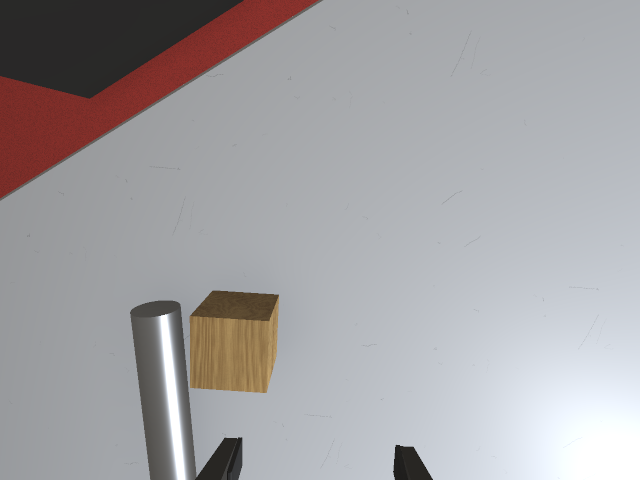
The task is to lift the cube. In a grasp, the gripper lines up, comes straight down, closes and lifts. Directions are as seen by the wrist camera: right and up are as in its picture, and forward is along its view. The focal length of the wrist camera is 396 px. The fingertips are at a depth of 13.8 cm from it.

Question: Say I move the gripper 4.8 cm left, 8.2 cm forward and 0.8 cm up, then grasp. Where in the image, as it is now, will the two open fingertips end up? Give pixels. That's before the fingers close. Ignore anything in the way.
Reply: [185, 357] and [280, 361]

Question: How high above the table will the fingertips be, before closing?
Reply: 5.3 cm

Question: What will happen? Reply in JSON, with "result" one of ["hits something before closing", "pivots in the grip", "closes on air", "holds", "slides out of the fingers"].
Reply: {"result": "closes on air"}

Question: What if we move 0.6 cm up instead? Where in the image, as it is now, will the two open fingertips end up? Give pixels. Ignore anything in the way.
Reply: [242, 434] and [394, 441]
